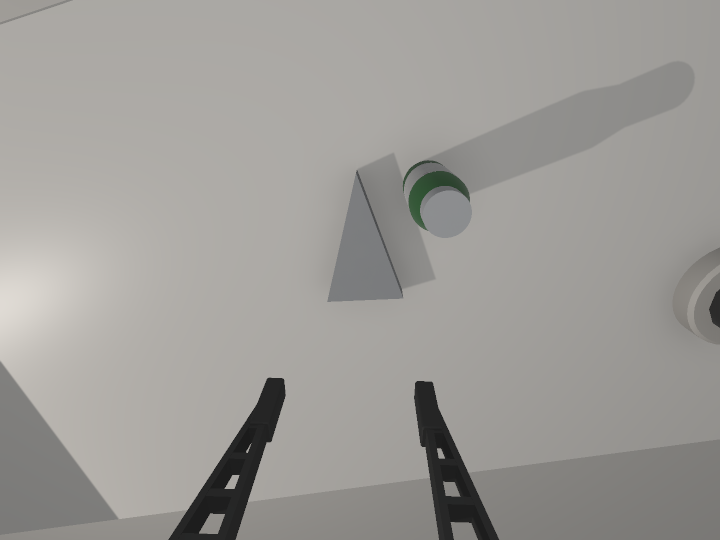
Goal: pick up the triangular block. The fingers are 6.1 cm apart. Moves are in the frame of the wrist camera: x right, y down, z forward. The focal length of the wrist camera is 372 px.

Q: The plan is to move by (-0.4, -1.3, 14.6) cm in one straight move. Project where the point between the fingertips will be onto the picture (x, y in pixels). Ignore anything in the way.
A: (349, 319)

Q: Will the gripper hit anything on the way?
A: No.

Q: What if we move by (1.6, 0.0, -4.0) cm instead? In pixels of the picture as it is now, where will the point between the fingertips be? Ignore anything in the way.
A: (391, 423)

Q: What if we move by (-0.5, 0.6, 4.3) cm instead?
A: (343, 375)
